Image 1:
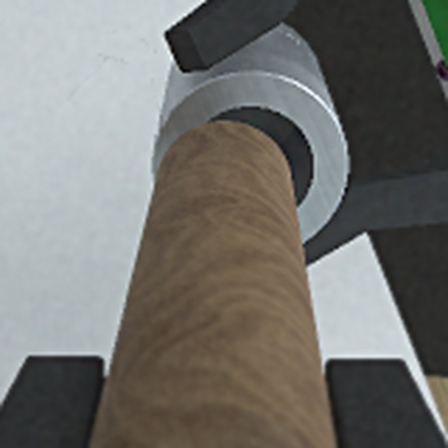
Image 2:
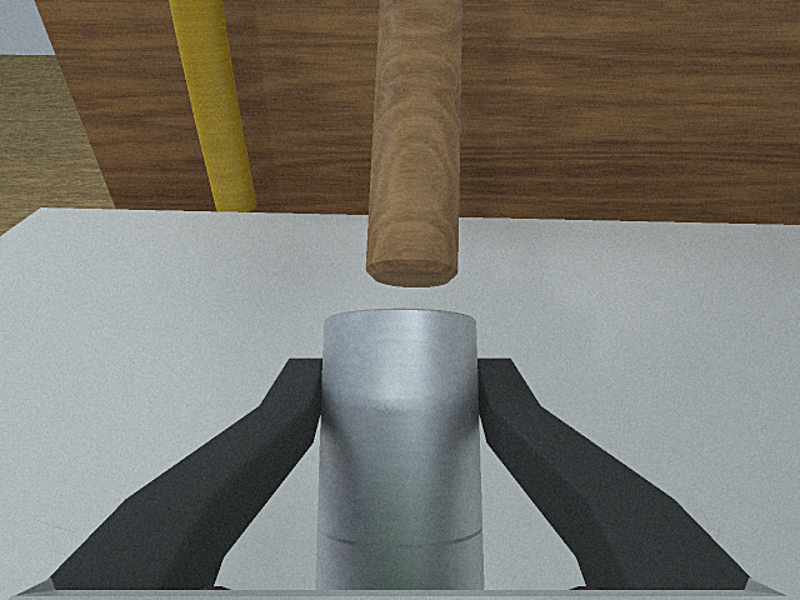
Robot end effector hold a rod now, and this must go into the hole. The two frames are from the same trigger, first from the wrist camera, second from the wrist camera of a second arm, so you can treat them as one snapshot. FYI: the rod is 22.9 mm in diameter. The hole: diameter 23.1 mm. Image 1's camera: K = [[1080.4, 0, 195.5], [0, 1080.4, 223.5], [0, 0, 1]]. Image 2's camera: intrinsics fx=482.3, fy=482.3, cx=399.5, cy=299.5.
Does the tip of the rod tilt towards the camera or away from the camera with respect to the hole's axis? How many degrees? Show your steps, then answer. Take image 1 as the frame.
Tip at (223, 183)
50 mm back along its center line: (219, 299)
If it were straight, that would be at (223, 312)
The difference has a component of 13.2 px towards the camera
At about 7.18 px/mm, that's 13.2 / 7.18 = 1.8 mm
Its rear end leans asin(1.8 / 50) = 2° that way, so its tip points away from the camera
Answer: Away, 2 deg

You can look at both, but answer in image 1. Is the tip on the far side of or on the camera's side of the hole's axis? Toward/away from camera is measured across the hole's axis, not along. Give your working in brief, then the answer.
Image 1: tip at (223, 183), hole at (249, 168)
Image 2: tip at (411, 279), hole at (400, 321)
Let g be the gap along the axis, d the offset away from image 1's camera, and s the offset to the right in image 1
s ≈ -4.6 mm
In image 1 it looks 2.3 mm out along the axis: 0.31 g + 0.95 d + 0.04 s = 2.3
In image 2 it looks 10.4 mm out along the axis: 0.99 g - 0.06 d + 0.14 s = 10.4
Solving: g = 11.1 mm, d = -1.0 mm
Answer: Camera's side

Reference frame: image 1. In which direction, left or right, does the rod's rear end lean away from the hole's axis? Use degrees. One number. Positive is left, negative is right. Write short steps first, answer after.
Tip at (223, 183)
50 mm back along its center line: (219, 299)
If it were straight, that would be at (223, 312)
The difference has a component of 3.4 px left
At about 7.93 px/mm, that's 3.4 / 7.93 = 0.4 mm
Its rear end leans asin(0.4 / 50) = 0° that way
Answer: 0
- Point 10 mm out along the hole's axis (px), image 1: (251, 186)
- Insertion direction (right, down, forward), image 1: [0.03, -0.36, 0.93]
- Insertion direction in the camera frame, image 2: [0.00, 0.98, -0.20]
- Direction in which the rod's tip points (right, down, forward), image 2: [-0.04, 0.98, -0.19]
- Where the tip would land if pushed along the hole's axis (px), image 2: (411, 324)
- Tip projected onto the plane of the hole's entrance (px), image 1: (224, 163)

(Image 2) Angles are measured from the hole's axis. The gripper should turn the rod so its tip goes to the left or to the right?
So the tip goes to the right.

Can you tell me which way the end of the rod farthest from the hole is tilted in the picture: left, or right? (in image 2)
Right

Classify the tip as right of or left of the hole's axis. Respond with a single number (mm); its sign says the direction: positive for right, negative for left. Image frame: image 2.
2.8

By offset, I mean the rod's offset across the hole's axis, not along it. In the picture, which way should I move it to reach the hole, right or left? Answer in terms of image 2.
left

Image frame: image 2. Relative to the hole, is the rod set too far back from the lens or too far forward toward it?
Too far back from the lens, 3.8 mm.

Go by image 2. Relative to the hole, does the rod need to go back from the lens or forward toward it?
Forward toward the lens, 3.8 mm.
